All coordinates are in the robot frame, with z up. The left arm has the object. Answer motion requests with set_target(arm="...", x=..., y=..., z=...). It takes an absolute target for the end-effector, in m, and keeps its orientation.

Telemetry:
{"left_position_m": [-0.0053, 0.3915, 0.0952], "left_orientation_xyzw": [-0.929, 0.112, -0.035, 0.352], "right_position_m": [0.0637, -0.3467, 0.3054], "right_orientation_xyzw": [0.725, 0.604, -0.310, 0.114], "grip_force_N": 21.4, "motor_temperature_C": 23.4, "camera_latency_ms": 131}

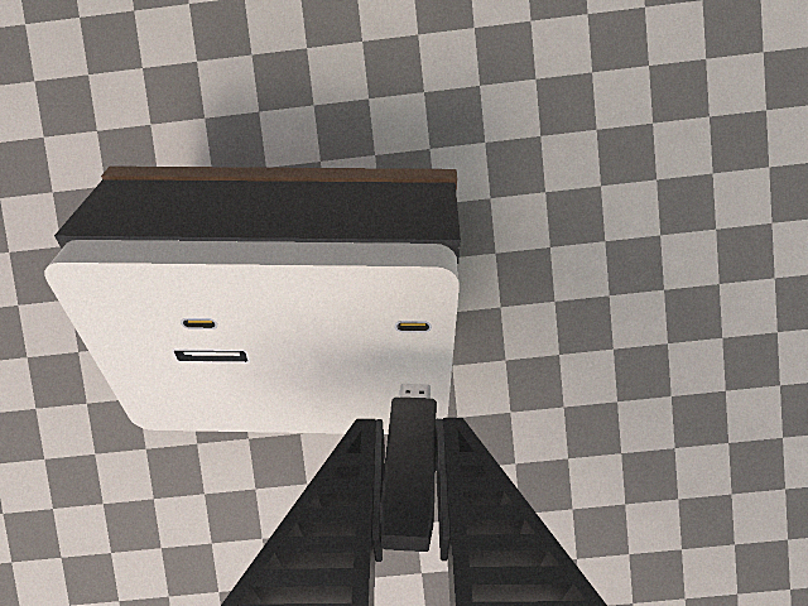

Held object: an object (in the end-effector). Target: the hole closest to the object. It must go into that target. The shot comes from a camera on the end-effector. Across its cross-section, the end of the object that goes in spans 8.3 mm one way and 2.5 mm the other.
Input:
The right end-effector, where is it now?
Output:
[0.0637, -0.3467, 0.3054]

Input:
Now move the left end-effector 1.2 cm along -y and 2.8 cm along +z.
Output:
set_target(arm="left", x=-0.0053, y=0.3795, z=0.1232)
